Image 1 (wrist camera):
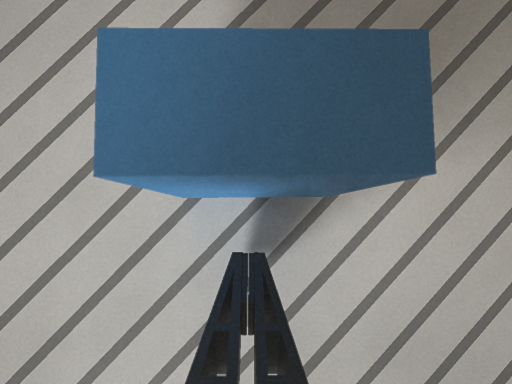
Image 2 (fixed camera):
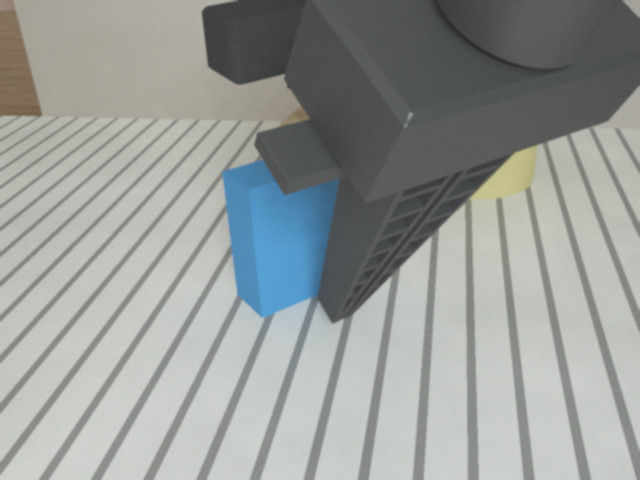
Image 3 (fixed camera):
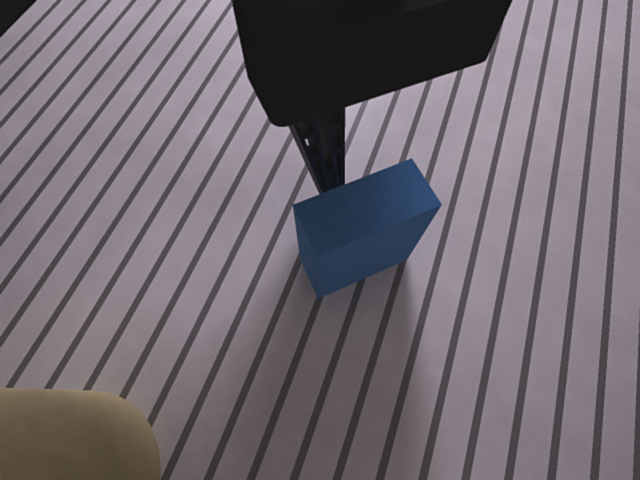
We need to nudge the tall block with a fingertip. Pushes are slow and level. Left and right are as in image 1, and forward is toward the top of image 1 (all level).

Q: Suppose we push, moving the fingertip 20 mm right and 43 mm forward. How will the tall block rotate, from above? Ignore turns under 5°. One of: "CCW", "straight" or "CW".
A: CCW
